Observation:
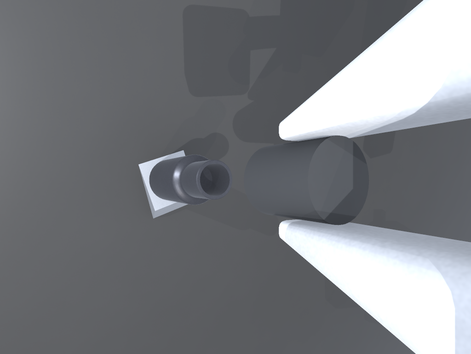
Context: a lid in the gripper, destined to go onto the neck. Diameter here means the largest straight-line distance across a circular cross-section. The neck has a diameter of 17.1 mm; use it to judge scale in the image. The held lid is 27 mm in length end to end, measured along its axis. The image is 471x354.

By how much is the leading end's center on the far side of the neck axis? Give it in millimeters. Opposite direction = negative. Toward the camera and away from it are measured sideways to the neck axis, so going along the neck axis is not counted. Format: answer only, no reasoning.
0.7

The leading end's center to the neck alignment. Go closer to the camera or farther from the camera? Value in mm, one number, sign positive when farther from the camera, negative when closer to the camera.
-0.7

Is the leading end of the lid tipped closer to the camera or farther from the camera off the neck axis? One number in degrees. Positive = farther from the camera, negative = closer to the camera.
-2
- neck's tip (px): [215, 179]
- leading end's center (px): [272, 180]
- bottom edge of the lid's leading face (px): [272, 214]
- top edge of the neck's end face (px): [215, 159]
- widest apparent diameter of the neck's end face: 40 px
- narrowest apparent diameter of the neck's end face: 36 px
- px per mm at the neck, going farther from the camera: 2.1
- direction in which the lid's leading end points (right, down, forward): [-0.52, 0.00, 0.85]
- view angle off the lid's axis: 38°
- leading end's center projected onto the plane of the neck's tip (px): [216, 180]
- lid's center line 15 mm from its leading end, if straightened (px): [304, 180]
